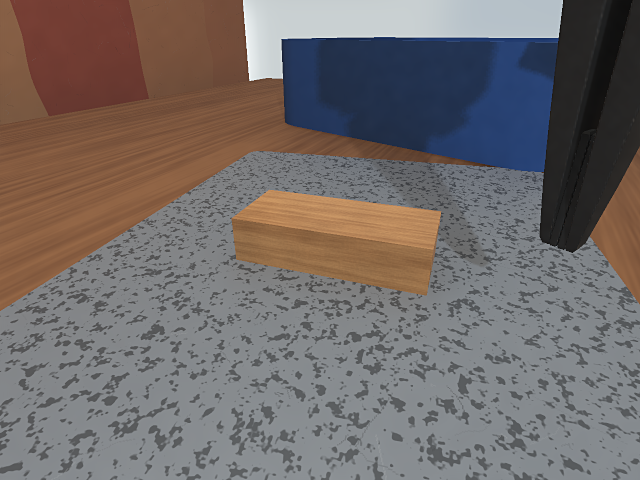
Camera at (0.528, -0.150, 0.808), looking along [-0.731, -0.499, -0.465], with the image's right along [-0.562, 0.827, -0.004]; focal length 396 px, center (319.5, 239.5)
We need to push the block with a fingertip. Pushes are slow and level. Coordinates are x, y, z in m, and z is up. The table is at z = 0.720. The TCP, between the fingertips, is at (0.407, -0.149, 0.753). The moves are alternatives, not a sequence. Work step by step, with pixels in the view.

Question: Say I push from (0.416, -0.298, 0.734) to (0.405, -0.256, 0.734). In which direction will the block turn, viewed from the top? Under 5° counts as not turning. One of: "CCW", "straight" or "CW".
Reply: Center of mass: (337, 235)
Path: (195, 206) to (278, 218)
The line of the push goes through the center of mass.
That leaves almost no lever to turn it.
Answer: straight

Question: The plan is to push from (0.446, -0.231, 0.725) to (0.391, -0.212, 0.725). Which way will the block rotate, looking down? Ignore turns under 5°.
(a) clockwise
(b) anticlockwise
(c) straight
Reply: Center of mass: (337, 235)
Path: (261, 299) to (381, 250)
Looking along the push, its line passes 0.014 m right of the center of mass.
Pushing on the right turns it counterclockwise.
Answer: b

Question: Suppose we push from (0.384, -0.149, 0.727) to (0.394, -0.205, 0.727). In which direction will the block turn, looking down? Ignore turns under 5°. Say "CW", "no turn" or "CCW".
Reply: Center of mass: (337, 235)
Path: (546, 283) to (392, 252)
The line of the push goes through the center of mass.
That leaves almost no lever to turn it.
Answer: no turn

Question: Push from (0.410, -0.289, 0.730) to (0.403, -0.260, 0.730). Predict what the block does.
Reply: Center of mass: (337, 235)
Path: (219, 213) to (276, 222)
Looking along the push, its line passes 0.003 m left of the center of mass.
That leaves almost no lever to turn it.
Answer: It slides along with almost no turn.

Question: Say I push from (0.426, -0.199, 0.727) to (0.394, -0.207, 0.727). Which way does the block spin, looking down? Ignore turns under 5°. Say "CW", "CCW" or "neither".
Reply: Center of mass: (337, 235)
Path: (369, 297) to (388, 251)
Looking along the push, its line passes 0.022 m right of the center of mass.
Pushing on the right turns it counterclockwise.
Answer: CCW

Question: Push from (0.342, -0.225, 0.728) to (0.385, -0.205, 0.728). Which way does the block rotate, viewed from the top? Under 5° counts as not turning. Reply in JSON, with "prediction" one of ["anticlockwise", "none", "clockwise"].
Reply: Center of mass: (337, 235)
Path: (400, 201) to (403, 243)
Looking along the push, its line passes 0.028 m left of the center of mass.
Pushing on the left turns it clockwise.
Answer: {"prediction": "clockwise"}
